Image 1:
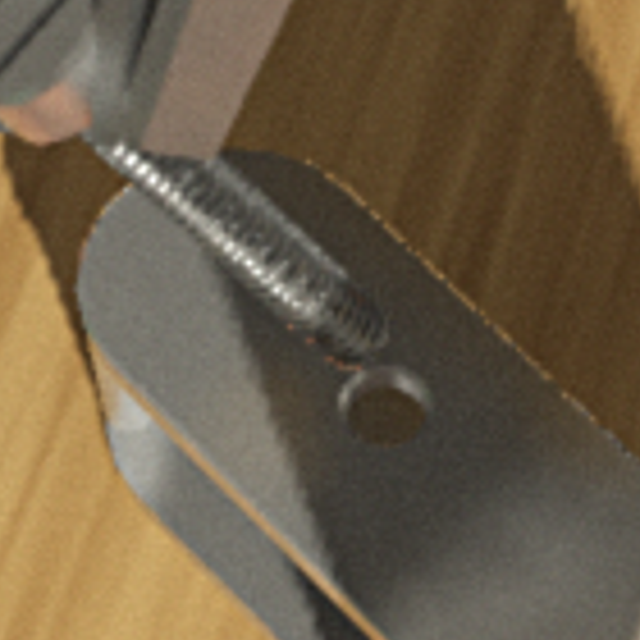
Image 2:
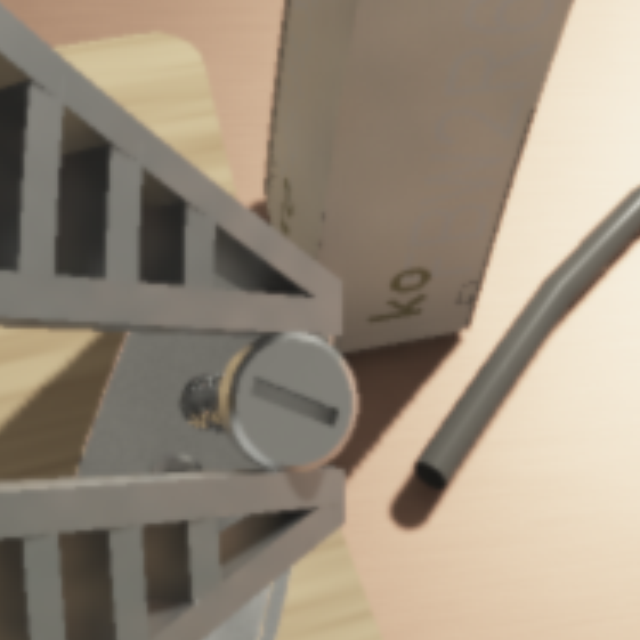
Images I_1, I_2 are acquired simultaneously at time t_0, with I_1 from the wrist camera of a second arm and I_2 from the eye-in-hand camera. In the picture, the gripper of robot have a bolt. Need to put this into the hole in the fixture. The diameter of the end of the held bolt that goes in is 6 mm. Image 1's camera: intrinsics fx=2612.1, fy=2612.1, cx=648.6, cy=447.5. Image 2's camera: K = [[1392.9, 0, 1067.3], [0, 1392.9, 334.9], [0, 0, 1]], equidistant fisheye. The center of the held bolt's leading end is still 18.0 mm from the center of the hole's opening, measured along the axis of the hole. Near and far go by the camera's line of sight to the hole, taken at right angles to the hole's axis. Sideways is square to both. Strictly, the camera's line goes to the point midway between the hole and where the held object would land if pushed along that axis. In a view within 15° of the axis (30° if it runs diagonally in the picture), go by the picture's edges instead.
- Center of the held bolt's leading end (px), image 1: x=361, y=338
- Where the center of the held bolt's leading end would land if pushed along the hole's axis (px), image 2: x=207, y=479
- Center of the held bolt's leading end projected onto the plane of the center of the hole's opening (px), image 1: x=364, y=444
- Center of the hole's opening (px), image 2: x=174, y=483
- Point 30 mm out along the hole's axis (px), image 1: x=382, y=216
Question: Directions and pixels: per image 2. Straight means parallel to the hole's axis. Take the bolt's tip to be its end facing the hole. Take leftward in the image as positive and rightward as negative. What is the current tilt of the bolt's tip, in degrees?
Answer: 9.9°
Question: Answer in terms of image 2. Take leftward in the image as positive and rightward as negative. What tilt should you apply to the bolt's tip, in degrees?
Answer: -9.9°
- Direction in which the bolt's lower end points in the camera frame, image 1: [0.45, 0.46, 0.76]
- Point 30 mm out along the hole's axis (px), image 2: x=165, y=346
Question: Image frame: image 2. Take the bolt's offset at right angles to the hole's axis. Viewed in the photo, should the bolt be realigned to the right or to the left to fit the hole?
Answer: Left
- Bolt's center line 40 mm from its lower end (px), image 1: x=42, y=43
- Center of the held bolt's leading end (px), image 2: x=204, y=403
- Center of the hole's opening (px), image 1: x=385, y=405
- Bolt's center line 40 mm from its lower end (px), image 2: x=291, y=402
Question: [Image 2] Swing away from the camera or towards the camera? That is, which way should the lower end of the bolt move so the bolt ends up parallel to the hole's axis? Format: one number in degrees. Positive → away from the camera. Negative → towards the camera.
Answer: -30.3
